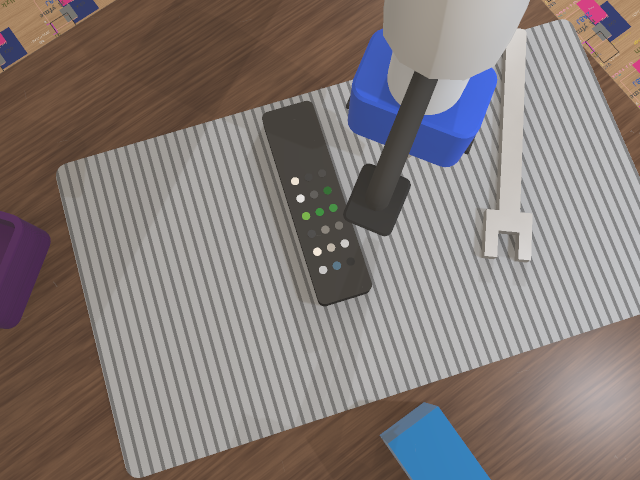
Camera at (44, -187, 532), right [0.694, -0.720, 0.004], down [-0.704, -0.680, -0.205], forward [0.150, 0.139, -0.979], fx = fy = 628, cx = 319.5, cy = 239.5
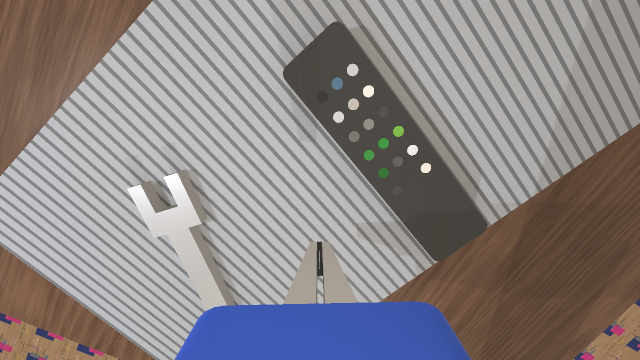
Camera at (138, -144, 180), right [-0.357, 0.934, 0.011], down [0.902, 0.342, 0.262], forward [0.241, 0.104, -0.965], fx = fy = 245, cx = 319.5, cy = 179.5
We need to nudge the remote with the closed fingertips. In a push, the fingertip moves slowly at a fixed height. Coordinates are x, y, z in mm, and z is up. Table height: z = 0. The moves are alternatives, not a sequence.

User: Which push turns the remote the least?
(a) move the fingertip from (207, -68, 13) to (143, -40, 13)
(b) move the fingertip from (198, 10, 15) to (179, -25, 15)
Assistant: (b)
